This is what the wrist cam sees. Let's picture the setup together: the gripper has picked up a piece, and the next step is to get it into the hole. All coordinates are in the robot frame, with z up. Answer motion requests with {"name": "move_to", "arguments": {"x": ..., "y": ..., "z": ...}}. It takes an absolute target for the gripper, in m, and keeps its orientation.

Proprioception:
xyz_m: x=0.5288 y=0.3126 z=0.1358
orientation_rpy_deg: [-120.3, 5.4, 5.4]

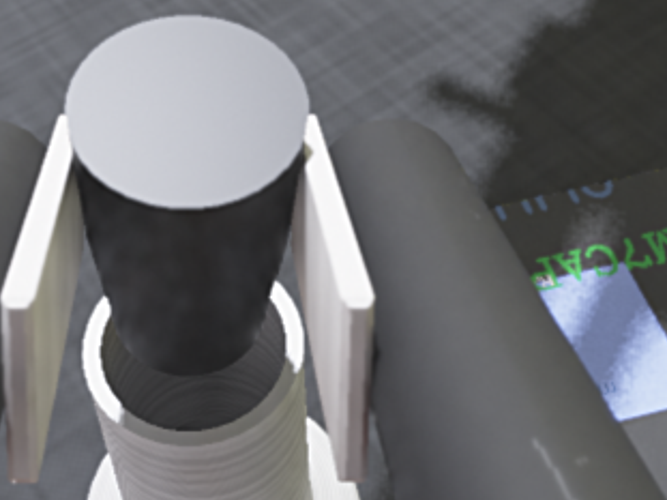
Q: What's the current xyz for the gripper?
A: x=0.5288 y=0.3126 z=0.1358
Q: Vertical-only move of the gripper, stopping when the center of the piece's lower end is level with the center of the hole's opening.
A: {"name": "move_to", "arguments": {"x": 0.5288, "y": 0.3126, "z": 0.1325}}
